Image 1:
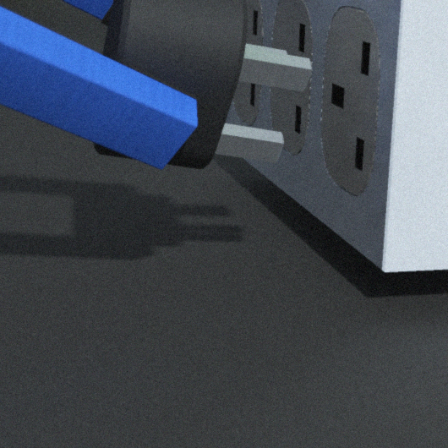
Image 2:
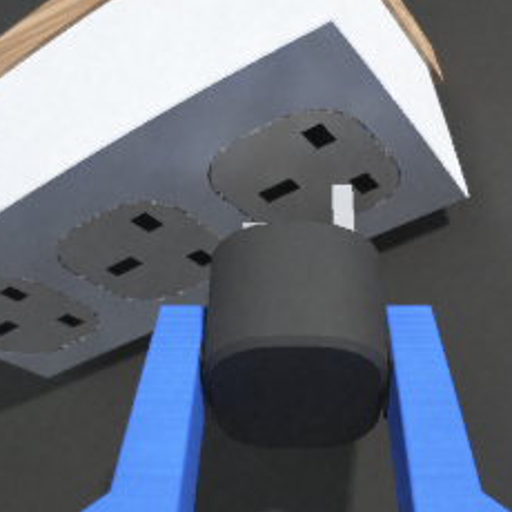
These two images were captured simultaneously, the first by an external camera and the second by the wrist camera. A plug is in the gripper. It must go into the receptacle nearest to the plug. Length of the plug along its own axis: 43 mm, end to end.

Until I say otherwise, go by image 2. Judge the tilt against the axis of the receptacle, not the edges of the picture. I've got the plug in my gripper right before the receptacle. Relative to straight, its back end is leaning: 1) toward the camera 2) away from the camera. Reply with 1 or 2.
1
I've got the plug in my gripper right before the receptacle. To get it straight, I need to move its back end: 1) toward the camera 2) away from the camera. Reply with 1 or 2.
2
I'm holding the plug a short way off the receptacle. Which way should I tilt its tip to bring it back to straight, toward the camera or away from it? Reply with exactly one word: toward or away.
toward
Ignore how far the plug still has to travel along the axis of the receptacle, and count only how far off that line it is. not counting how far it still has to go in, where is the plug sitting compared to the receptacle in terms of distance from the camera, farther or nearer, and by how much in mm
nearer, 1.1 mm
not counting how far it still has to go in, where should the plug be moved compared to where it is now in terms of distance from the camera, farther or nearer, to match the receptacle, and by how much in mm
farther, 1.1 mm
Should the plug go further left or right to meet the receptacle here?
right
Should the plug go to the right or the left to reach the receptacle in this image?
The right
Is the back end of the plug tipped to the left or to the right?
left
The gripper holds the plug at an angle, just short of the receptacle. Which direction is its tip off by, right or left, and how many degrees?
Right, 7 degrees
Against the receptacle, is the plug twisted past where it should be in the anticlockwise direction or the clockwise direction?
clockwise
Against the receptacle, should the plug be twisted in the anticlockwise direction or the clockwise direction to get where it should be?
anticlockwise
